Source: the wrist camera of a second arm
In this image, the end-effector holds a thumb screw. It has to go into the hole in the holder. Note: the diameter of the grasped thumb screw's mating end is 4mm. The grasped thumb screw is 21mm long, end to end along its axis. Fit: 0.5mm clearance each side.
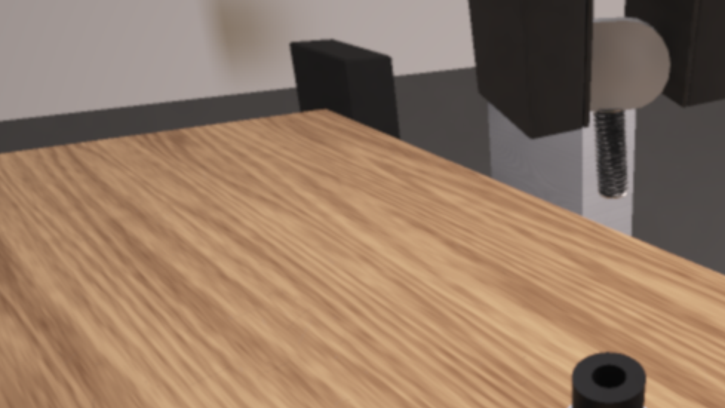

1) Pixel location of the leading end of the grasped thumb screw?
[613, 193]
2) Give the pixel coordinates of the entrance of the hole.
[609, 376]
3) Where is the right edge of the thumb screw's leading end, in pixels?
[628, 192]
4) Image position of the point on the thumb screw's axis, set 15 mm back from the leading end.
[607, 73]
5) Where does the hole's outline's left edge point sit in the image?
[591, 375]
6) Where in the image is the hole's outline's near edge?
[608, 388]
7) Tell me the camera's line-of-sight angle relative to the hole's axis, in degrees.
47.7 deg
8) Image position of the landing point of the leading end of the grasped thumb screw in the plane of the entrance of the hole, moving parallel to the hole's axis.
[607, 359]
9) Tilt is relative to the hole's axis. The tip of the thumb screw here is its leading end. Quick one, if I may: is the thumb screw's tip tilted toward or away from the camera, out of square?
Toward
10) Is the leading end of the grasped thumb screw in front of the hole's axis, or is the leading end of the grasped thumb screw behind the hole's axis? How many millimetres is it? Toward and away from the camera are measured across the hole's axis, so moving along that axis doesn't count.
Behind, 3.7 mm
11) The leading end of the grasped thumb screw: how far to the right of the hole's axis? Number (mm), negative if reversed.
-0.4
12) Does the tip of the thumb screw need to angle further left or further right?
Further left
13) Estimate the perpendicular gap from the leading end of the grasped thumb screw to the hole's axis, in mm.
3.7 mm
